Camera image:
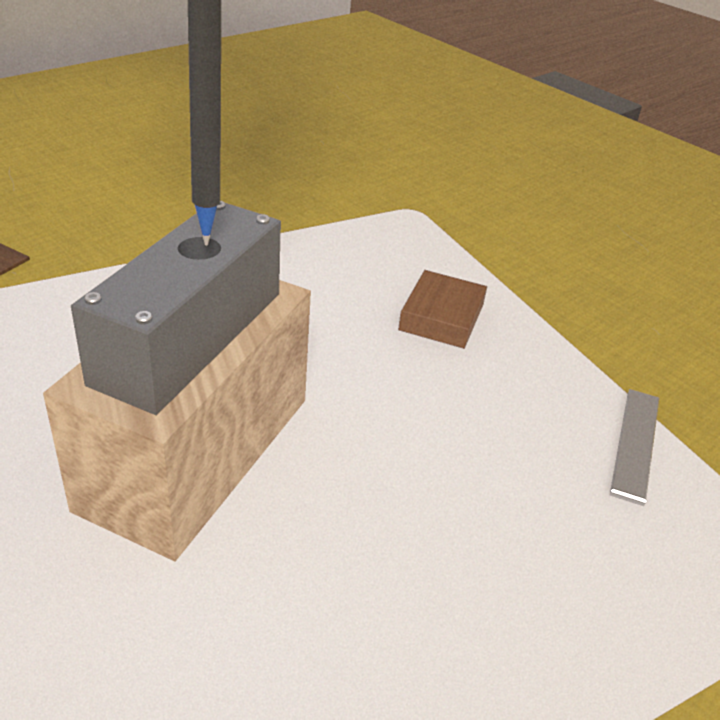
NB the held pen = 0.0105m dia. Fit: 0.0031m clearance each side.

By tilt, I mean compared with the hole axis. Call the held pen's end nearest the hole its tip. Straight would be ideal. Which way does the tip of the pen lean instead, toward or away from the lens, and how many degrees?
Away from the lens, 2°

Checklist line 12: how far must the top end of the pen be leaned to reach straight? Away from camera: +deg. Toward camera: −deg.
2°

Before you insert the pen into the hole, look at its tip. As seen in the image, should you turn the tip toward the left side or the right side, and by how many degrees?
The right side, 2 degrees

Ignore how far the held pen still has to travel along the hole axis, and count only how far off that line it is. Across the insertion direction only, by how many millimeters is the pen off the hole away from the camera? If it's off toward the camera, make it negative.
-2.2 mm

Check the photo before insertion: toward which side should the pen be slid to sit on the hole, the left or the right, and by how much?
The left, 2.6 mm

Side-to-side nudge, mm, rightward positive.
-2.6 mm
